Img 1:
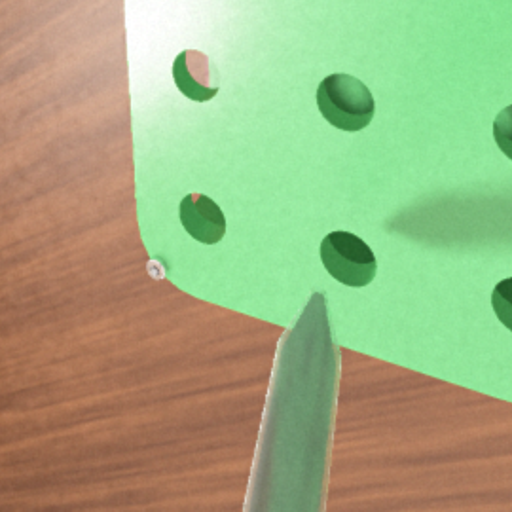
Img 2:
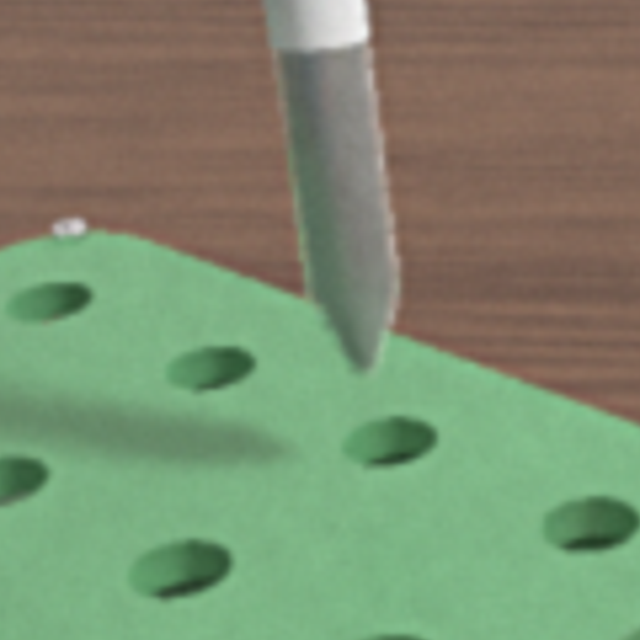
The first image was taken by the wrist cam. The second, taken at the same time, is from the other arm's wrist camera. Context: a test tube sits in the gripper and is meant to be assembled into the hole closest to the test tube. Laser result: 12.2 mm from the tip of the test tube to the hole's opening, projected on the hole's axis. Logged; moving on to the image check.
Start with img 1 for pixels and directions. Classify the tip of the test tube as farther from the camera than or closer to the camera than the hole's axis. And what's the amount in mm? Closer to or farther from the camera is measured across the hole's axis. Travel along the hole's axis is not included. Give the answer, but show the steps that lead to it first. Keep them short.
Img 1: tip at [319, 292], hole at [347, 258]
Img 2: tip at [365, 373], hole at [389, 441]
Let g be the gap along the axis, d the offset away from img 1's camera, and s the offset to the right in img 1
s ≈ -3.1 mm
In img 1 it looks 6.6 mm out along the axis: 0.72 g + 0.7 d + 0.01 s = 6.6
In img 2 it looks -1.6 mm across the axis (right is positive): 0.92 d - 0.39 s = -1.6
Solving: g = 12.2 mm, d = -3.1 mm
So: Closer, 3.1 mm
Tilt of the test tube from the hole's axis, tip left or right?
Left
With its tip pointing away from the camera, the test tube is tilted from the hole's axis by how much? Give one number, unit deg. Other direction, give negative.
-6
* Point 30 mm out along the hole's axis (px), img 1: [296, 425]
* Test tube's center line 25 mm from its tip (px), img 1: [288, 481]
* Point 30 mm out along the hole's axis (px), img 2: [355, 224]
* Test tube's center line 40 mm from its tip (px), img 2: [319, 40]
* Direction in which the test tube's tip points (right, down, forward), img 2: [0.05, 0.93, 0.37]
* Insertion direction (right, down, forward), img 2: [0.03, 0.84, 0.55]
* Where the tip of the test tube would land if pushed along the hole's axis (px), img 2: [379, 460]
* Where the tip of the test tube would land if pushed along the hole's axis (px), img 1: [337, 238]
